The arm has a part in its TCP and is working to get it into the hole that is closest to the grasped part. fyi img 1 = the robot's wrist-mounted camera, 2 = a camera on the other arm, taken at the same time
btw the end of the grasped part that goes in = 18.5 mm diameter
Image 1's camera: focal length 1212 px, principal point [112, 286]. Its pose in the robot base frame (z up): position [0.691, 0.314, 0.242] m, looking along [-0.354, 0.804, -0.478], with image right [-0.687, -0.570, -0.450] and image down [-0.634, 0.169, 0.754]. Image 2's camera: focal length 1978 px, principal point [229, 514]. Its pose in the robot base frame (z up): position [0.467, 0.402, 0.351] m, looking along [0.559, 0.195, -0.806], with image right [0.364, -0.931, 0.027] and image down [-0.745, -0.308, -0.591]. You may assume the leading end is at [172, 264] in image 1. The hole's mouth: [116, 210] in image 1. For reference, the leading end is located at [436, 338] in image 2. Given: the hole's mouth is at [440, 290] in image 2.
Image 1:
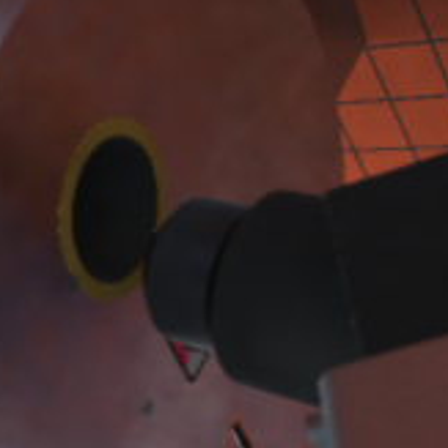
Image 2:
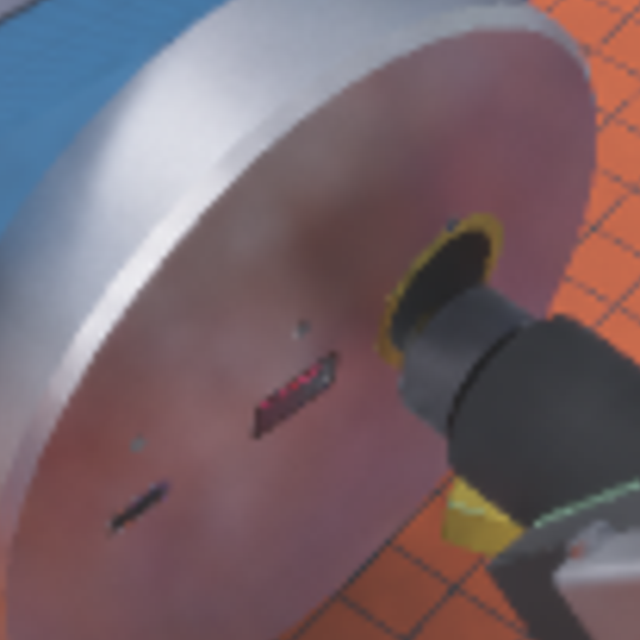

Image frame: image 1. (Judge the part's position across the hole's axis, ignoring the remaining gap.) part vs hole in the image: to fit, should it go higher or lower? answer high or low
high

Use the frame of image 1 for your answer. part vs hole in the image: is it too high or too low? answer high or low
low

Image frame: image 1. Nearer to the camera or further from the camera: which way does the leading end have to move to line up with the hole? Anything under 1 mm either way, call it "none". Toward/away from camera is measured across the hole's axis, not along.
nearer
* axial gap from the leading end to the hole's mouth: 6.2 mm
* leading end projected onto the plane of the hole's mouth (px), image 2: [401, 310]

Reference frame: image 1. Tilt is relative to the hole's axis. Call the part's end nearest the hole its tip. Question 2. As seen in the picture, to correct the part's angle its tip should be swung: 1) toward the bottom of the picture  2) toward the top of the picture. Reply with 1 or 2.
1

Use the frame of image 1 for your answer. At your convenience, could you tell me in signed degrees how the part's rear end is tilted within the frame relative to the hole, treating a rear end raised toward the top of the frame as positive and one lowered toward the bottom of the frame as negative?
-5°
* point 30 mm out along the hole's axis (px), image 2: [615, 426]
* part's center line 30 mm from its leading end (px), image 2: [614, 472]
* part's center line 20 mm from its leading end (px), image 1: [311, 298]
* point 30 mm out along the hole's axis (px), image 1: [335, 233]
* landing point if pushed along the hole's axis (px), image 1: [132, 259]
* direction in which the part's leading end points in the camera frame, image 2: [-0.65, -0.57, 0.50]

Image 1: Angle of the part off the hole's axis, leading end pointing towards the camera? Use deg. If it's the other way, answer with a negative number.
-1
